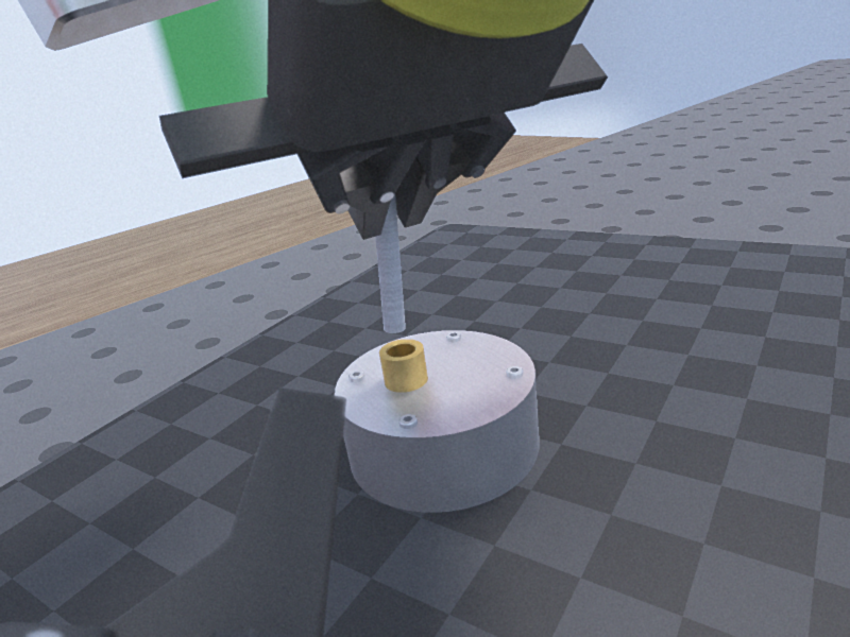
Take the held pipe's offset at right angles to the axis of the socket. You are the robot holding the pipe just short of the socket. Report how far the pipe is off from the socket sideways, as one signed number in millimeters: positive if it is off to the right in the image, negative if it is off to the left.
-1.2 mm

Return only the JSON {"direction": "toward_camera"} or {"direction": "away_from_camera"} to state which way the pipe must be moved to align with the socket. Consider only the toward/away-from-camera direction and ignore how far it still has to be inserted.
{"direction": "toward_camera"}

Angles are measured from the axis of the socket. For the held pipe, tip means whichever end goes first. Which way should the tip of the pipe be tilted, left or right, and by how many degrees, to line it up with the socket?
Right, 4 degrees
